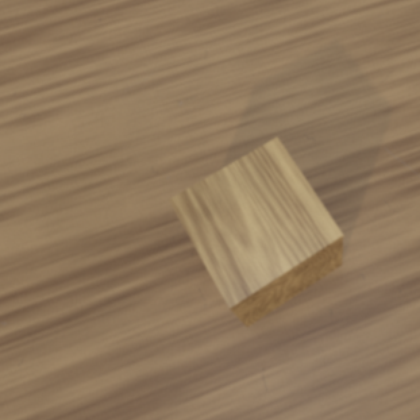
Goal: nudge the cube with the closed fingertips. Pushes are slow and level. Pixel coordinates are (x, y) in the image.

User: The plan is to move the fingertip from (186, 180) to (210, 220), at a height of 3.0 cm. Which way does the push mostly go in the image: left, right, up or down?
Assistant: down

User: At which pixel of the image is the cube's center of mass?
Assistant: (261, 234)

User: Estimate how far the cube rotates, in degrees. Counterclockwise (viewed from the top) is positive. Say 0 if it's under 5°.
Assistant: 14
